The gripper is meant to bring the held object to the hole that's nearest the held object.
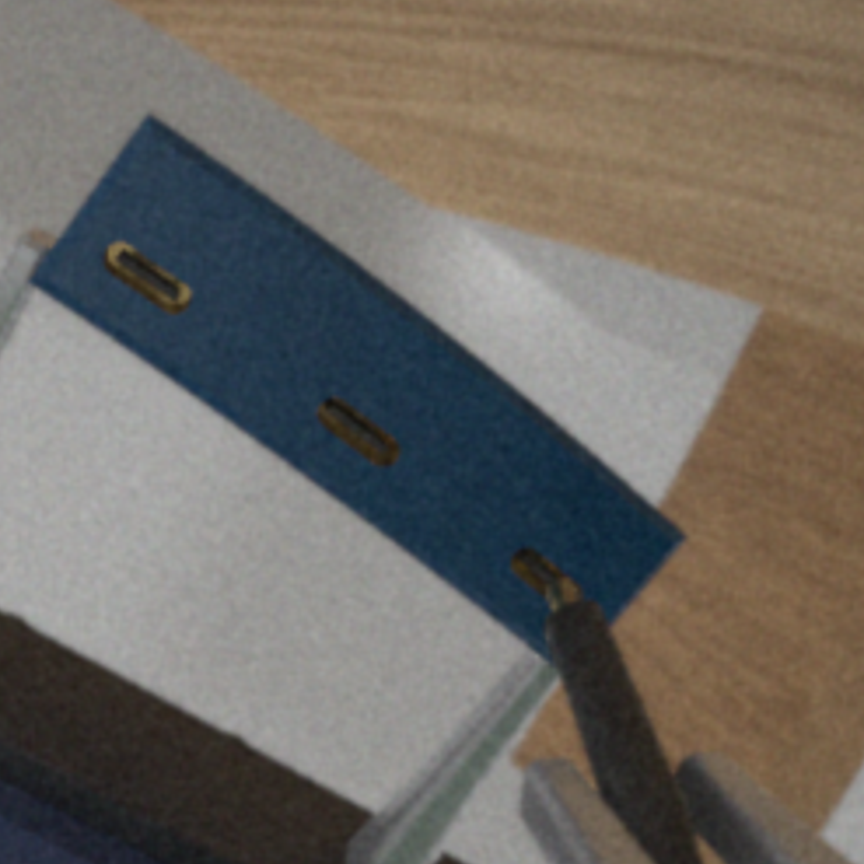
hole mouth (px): (547, 579)
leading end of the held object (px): (570, 618)
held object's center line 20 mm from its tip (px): (617, 741)
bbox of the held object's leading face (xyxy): [546, 576, 593, 658]
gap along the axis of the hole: 13.3 mm
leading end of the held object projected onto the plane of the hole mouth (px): (533, 567)

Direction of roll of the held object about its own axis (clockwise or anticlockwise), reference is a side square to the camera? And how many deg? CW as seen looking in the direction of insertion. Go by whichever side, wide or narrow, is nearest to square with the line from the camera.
2° clockwise

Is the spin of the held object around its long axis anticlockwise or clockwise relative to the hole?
clockwise

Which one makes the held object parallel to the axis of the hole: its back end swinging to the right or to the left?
right

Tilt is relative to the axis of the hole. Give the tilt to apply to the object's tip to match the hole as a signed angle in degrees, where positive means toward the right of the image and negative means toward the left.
-4°

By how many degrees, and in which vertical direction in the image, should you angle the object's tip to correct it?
5° down

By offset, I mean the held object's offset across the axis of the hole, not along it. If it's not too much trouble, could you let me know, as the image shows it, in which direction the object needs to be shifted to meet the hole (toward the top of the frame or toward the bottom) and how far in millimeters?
Toward the bottom of the frame, 1.1 mm

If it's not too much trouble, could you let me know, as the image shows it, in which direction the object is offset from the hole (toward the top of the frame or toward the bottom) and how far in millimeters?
Toward the top of the frame, 1.1 mm

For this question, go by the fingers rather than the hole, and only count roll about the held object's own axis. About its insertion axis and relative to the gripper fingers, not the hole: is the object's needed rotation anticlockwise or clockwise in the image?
clockwise

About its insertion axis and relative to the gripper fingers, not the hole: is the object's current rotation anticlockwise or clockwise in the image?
anticlockwise
